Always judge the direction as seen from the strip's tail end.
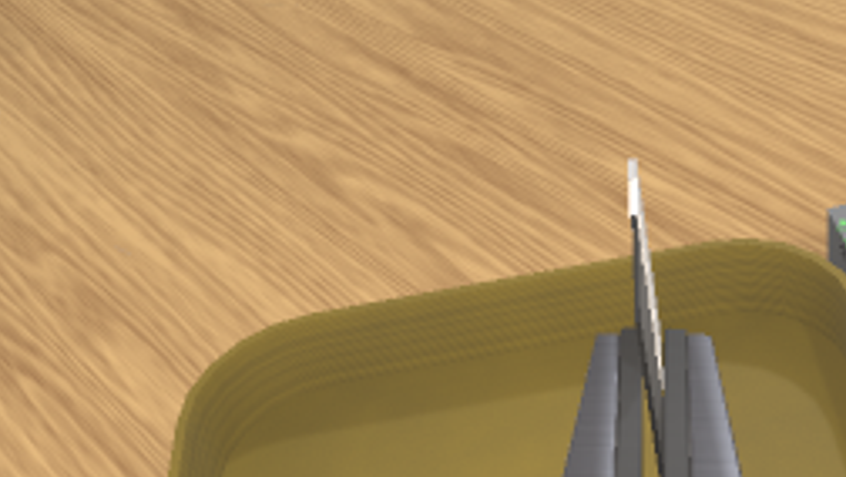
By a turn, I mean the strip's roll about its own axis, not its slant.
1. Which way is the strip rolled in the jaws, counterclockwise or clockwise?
Counterclockwise
